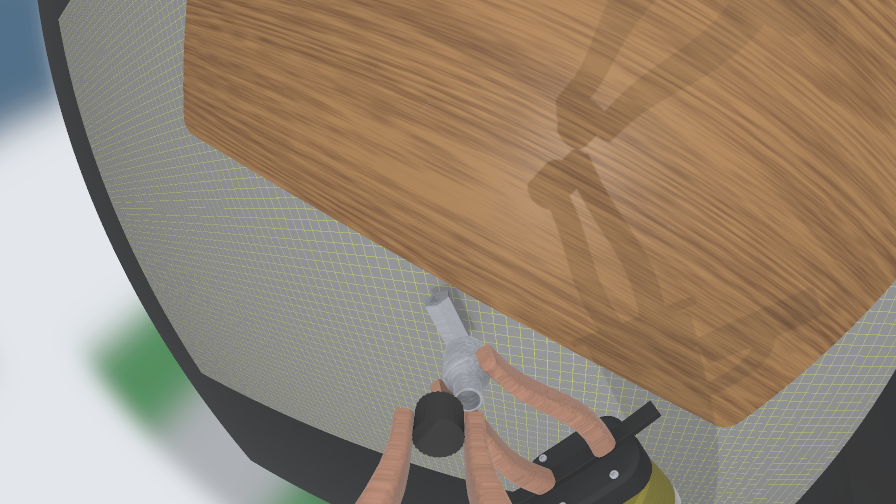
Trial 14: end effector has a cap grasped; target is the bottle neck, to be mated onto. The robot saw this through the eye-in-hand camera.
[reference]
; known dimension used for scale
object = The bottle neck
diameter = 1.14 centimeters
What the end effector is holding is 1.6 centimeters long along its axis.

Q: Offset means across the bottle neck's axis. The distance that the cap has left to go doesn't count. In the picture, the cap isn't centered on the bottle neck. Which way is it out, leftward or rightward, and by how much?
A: Leftward, 11 mm
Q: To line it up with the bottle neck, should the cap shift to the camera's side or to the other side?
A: the other side
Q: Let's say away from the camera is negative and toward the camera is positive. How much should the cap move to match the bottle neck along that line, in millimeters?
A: -4 mm
